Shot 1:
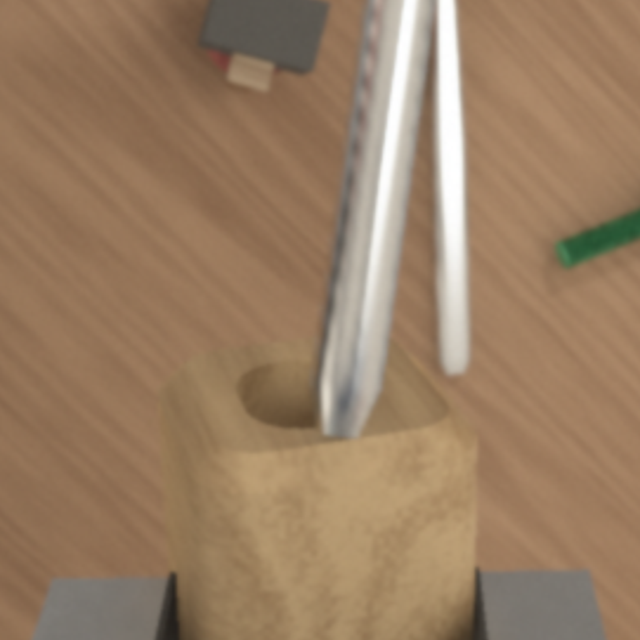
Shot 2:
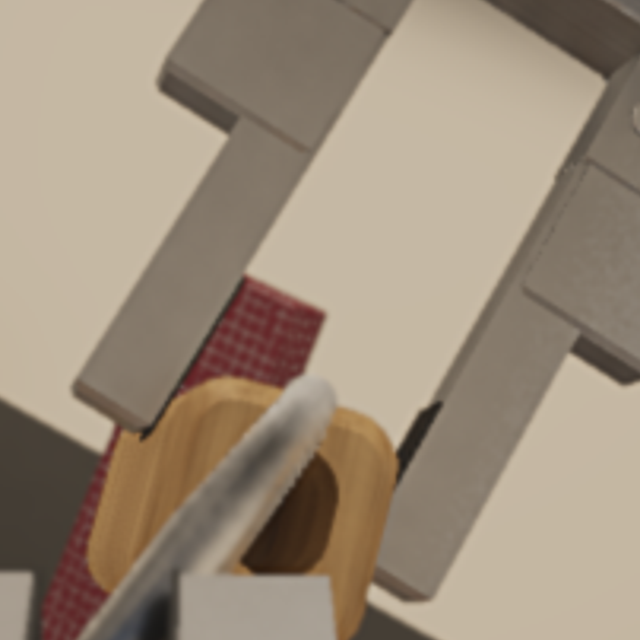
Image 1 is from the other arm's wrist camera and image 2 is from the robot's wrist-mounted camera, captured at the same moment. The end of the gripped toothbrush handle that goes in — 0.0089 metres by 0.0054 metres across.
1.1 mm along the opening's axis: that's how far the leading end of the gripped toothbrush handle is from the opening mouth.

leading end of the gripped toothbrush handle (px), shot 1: (337, 434)
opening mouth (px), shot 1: (301, 392)
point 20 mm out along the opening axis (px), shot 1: (295, 168)
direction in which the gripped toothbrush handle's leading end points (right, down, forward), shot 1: [-0.13, 0.99, -0.08]
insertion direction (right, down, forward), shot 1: [-0.02, 0.95, 0.32]
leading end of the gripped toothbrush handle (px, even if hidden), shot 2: (310, 408)
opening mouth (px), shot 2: (284, 512)
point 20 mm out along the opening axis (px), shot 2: (318, 511)
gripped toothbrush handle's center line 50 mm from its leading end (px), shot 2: (206, 539)
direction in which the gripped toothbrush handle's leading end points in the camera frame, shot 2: [0.13, -0.08, 0.99]
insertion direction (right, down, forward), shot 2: [-0.20, 0.18, 0.96]
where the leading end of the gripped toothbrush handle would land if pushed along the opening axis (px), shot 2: (308, 408)
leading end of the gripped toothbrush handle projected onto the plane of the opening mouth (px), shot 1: (338, 447)
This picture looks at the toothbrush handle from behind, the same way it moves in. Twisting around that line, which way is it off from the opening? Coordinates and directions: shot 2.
Clockwise.
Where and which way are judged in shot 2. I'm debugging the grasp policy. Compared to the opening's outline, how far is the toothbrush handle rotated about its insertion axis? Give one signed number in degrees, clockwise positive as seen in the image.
9°
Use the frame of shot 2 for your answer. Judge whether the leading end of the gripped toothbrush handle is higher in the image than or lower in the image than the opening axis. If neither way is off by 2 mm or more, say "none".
higher
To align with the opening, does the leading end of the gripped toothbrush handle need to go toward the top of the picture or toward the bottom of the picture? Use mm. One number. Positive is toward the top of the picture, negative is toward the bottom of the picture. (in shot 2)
-11
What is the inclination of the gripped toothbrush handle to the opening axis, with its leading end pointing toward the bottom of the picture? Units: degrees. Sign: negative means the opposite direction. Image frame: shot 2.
-15
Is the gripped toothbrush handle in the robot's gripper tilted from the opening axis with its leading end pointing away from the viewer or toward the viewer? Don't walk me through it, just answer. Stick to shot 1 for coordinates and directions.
toward
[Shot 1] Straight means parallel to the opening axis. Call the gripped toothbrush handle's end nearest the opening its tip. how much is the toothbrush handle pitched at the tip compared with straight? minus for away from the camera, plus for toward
+23°
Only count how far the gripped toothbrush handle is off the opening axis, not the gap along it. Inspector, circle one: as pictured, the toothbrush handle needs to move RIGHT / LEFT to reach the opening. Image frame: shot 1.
Left
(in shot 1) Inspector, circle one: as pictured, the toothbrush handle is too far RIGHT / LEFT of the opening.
Right
